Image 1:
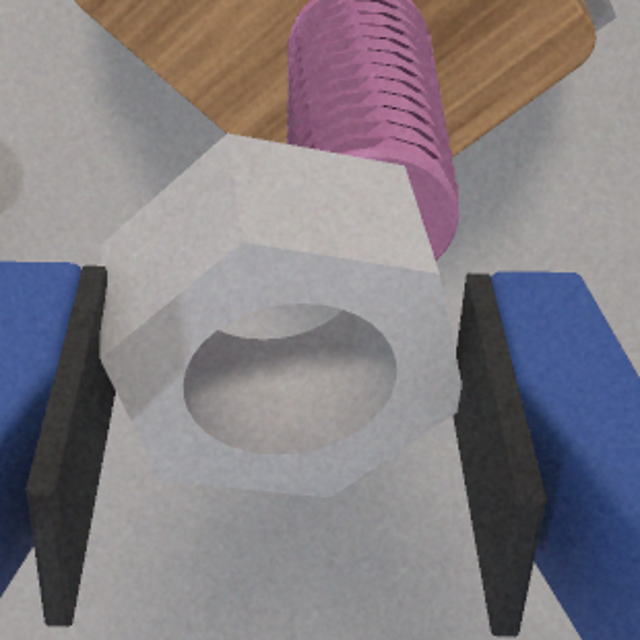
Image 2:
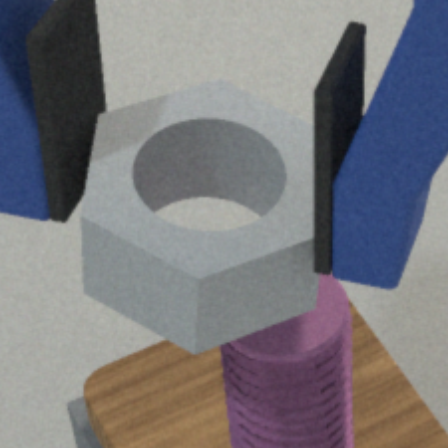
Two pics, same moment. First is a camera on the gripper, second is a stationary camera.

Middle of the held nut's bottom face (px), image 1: (272, 269)
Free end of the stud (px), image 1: (373, 223)
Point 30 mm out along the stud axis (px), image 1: (390, 420)
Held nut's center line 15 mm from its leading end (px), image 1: (288, 368)
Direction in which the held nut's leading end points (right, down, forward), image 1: [-0.10, -0.65, 0.75]
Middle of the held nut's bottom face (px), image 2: (206, 251)
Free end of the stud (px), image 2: (283, 306)
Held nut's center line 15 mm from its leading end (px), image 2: (209, 182)
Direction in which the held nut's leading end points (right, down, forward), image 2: [-0.17, 0.67, 0.72]
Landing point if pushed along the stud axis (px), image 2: (210, 290)
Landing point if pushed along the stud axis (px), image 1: (273, 219)
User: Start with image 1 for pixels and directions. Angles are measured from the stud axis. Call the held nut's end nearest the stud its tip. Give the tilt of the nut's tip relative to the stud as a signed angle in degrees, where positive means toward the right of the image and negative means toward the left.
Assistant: -7°
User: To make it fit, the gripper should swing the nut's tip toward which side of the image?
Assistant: Right
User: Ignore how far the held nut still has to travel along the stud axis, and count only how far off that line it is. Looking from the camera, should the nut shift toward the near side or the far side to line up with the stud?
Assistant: Far side
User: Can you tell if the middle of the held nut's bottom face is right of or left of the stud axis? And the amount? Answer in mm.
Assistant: Left, 11.3 mm
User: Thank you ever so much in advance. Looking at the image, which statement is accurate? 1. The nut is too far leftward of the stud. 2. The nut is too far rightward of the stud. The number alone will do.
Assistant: 1
